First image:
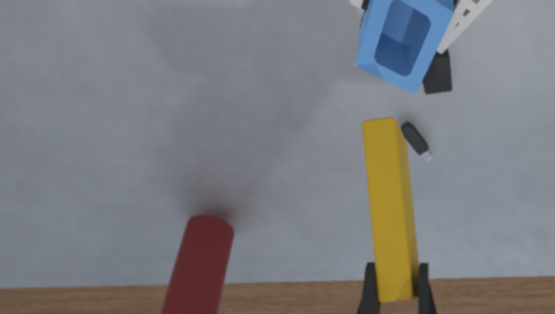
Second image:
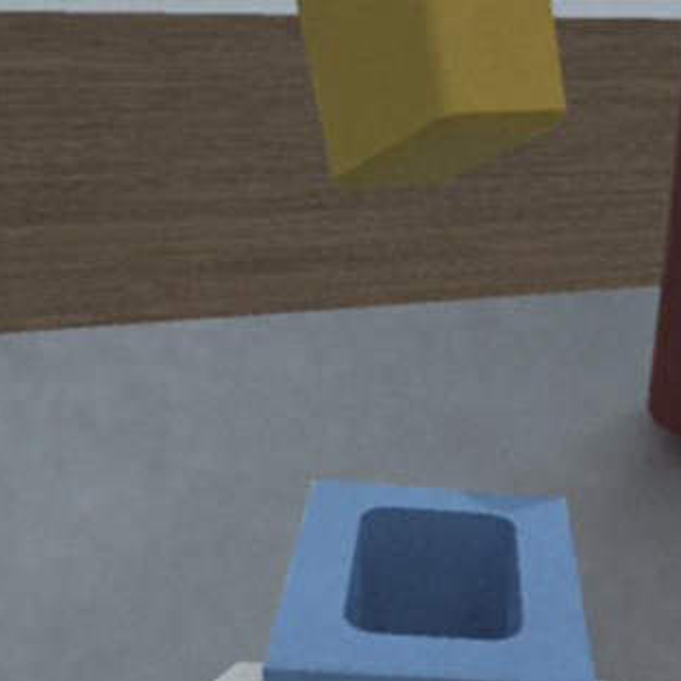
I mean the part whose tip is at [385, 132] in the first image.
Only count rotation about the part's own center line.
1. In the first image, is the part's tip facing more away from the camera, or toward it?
away
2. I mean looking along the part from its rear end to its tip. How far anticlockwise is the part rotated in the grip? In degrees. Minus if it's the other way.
8
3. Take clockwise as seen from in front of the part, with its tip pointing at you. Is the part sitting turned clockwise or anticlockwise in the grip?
clockwise
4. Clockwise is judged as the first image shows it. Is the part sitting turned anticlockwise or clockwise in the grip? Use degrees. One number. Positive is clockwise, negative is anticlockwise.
-8
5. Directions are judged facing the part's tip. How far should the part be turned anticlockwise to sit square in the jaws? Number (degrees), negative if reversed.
8
